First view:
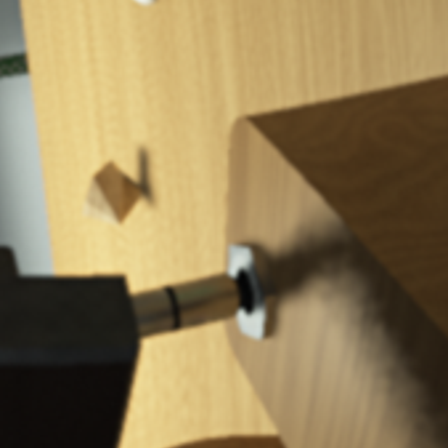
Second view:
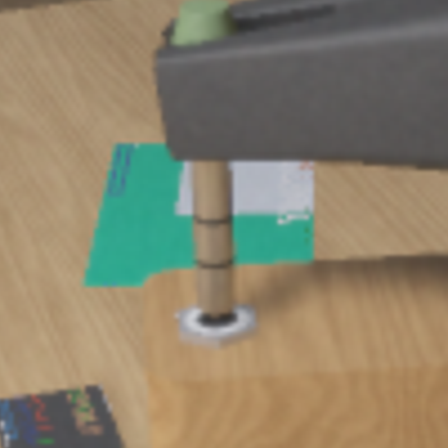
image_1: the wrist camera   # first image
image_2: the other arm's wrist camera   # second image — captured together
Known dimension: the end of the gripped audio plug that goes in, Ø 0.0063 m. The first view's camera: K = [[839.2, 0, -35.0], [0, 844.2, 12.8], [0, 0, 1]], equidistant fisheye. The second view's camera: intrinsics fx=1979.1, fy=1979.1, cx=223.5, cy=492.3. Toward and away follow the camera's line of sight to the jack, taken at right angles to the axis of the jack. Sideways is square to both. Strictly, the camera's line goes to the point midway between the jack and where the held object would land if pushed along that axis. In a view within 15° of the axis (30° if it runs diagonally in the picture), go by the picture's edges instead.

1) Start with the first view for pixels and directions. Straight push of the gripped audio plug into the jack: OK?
Yes. It's lined up and straight, so guide it straight in.
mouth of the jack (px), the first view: (245,291)
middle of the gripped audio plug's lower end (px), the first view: (236,292)
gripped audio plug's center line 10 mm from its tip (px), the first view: (165,309)
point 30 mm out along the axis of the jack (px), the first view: (24,336)
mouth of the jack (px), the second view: (216,318)
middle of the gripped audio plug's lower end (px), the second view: (216,311)
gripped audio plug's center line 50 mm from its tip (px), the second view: (205,8)
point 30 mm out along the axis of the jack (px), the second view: (208,143)
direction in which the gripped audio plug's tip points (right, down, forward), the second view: [0.03, 0.84, 0.54]
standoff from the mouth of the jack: 1.3 mm
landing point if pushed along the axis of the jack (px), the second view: (216,318)
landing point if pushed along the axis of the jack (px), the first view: (245,290)
